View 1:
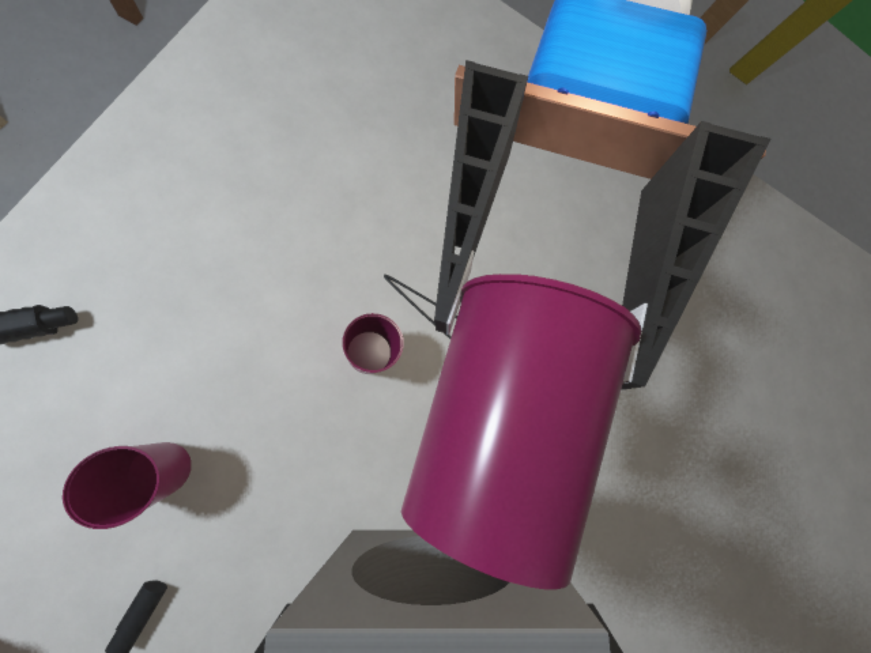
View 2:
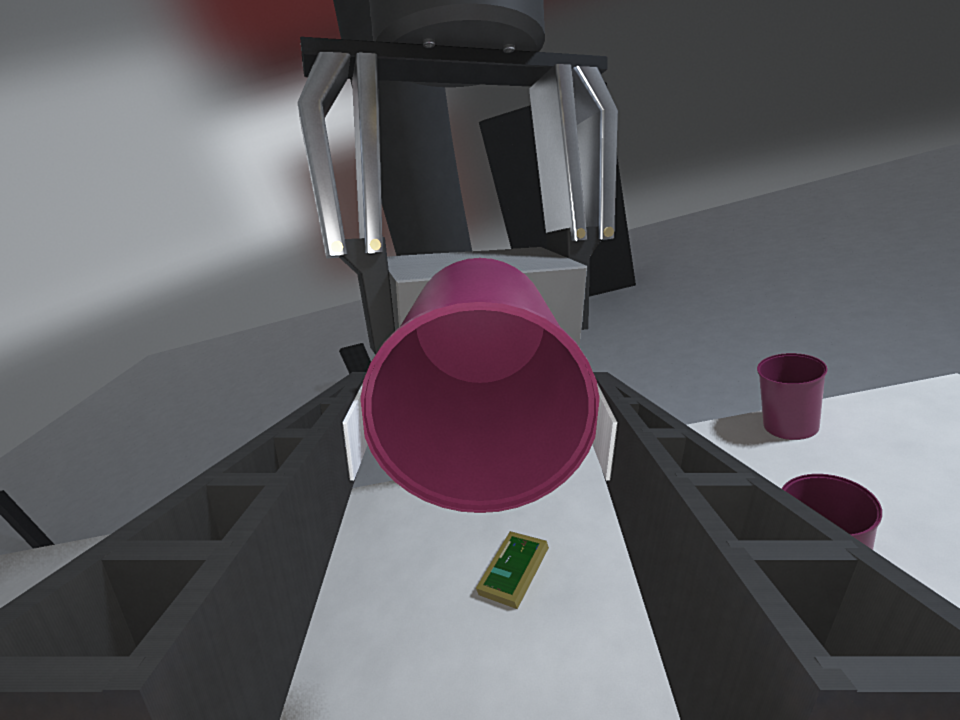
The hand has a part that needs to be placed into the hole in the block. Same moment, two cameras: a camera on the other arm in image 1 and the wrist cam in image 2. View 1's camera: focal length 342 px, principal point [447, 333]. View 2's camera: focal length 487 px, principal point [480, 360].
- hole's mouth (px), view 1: [434, 562]
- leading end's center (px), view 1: [482, 536]
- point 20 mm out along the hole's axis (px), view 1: [435, 501]
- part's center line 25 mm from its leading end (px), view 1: [505, 453]
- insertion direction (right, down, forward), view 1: [0.00, 0.97, -0.24]
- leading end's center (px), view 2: [480, 324]
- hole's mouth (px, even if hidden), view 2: [500, 361]
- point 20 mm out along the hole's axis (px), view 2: [518, 380]
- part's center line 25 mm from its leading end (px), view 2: [480, 348]
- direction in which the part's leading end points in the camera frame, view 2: [0.00, -0.39, 0.92]
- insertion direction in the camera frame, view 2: [-0.31, -0.38, 0.87]
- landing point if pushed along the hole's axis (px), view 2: [468, 312]
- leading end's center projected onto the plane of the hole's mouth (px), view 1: [483, 597]

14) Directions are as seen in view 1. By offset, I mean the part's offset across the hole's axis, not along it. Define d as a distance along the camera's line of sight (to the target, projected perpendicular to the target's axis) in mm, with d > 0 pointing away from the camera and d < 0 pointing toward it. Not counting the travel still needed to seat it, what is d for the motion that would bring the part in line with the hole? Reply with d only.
24
